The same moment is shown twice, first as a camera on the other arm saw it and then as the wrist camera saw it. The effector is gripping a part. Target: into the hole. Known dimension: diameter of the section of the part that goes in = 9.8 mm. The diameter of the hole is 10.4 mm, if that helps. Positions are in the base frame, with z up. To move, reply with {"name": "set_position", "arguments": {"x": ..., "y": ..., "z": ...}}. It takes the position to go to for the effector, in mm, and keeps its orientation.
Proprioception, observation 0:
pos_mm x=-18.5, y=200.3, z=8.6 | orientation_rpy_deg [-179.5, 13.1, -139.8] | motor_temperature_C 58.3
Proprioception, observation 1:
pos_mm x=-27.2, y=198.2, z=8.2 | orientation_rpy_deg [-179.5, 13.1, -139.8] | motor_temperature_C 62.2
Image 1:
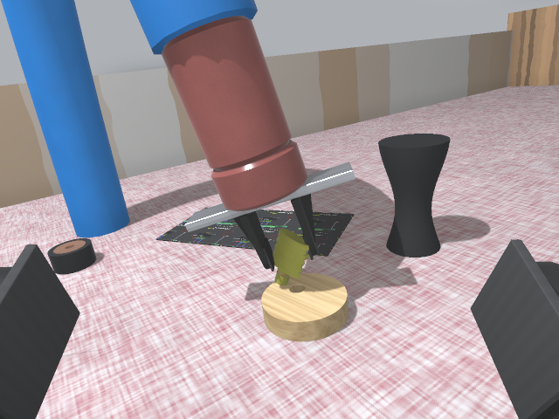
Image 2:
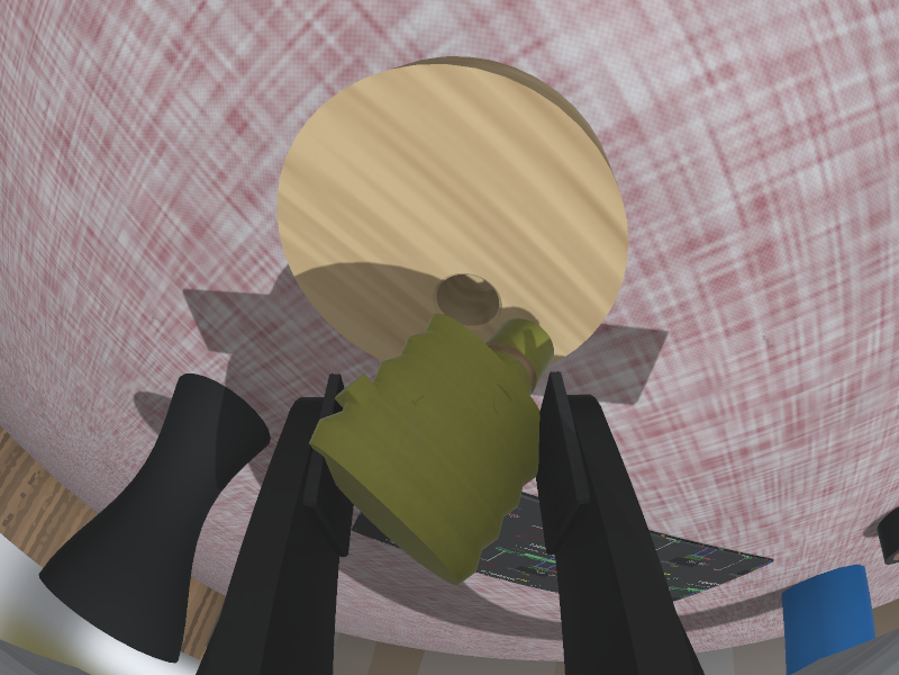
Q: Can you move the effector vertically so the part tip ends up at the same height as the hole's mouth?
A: {"name": "set_position", "arguments": {"x": -27.2, "y": 198.2, "z": 4.0}}

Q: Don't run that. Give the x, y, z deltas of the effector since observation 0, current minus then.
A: x=-8.7, y=-2.1, z=-0.4
